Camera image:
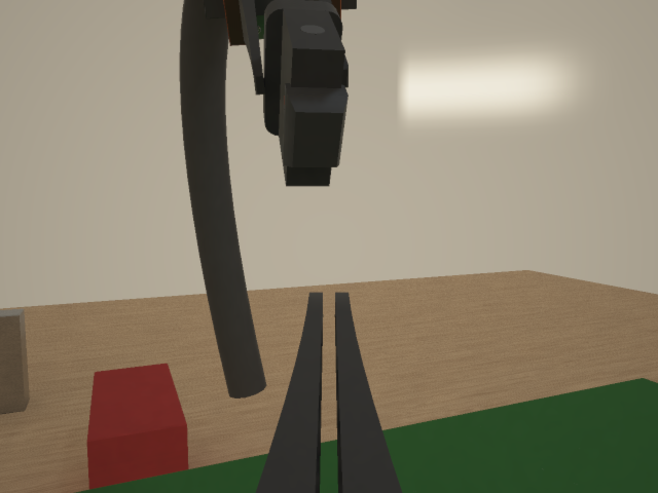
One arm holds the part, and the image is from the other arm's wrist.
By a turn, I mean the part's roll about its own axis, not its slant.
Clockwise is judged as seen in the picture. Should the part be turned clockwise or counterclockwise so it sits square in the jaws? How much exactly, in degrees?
7° counterclockwise

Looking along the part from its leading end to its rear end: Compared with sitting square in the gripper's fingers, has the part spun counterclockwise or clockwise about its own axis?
clockwise

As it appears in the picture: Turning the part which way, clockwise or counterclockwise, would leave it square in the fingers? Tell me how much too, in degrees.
7° counterclockwise

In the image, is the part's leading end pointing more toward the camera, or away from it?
toward
